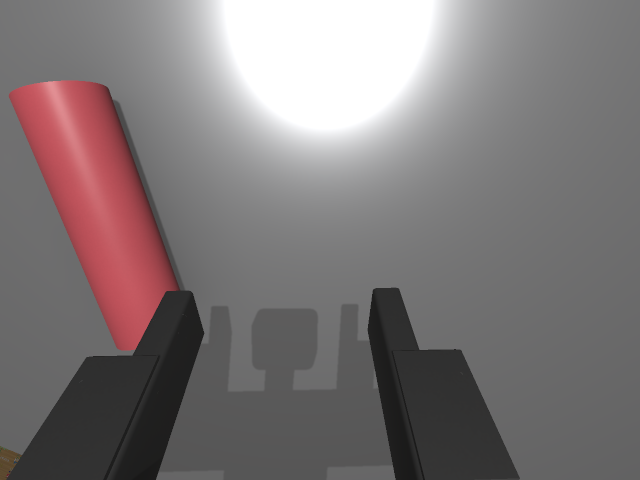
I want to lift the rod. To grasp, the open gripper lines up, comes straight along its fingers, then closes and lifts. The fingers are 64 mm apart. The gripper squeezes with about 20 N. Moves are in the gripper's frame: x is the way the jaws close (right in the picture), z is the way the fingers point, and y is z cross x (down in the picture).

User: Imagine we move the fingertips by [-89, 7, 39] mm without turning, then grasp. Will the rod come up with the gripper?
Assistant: No.
